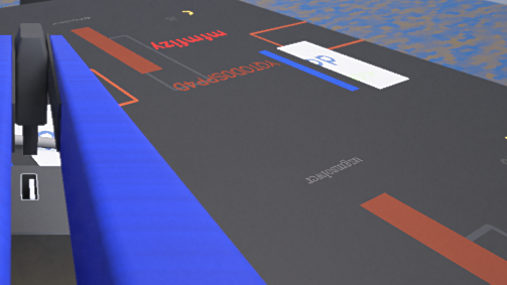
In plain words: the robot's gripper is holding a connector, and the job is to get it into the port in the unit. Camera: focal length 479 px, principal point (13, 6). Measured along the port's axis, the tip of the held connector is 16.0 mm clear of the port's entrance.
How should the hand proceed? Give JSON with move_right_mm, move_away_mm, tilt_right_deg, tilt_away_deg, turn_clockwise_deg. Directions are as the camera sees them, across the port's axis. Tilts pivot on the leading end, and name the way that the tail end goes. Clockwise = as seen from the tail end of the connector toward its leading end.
{"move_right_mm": 0.0, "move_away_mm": 0.1, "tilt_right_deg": 0, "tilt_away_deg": 0, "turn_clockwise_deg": 0}
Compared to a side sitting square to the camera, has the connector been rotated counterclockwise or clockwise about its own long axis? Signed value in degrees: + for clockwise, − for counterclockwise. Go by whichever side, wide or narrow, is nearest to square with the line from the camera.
-2
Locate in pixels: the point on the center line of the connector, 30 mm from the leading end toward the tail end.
(30, 57)
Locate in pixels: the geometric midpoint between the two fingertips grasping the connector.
(30, 52)
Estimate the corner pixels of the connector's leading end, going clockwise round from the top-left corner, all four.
(22, 133), (36, 133), (37, 156), (23, 156)
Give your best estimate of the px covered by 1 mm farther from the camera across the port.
2.0
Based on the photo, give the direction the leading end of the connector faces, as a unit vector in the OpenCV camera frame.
[0.00, 0.95, 0.31]
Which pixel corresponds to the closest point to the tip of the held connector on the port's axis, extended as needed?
(29, 144)
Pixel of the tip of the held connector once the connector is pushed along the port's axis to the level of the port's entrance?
(29, 186)
